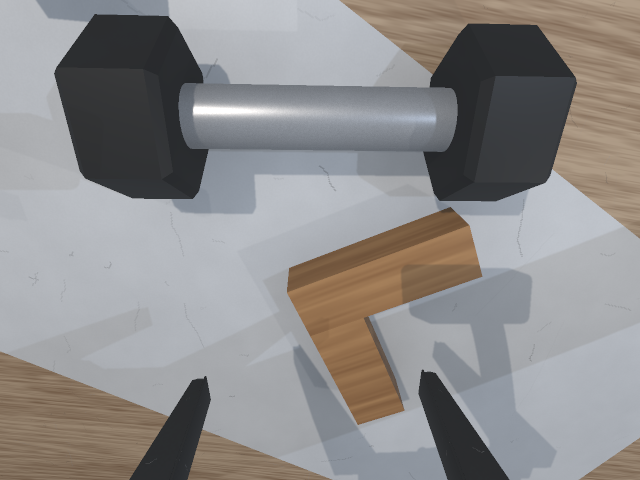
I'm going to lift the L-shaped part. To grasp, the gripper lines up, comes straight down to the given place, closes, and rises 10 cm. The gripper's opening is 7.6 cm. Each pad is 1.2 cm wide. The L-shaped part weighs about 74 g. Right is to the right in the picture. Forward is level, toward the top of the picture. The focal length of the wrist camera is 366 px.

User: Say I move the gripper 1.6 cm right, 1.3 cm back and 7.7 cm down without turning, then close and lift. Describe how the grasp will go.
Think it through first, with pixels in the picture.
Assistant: Open fingertips: [274, 296] and [408, 292]
Their height above the table: 0.4 cm
Way in: clear.
The fingers overlap it by 2.1 cm from their tips.
Width at the pads: 4.8 cm
Once gripped, the pads press on it about 20° from head-on.
Weight: about 74 g
Center of mass: [369, 313], 1.5 cm horizontally from the middle of where it's gripped
The pads can hold that.
Answer: It's held firmly, and lifts cleanly.
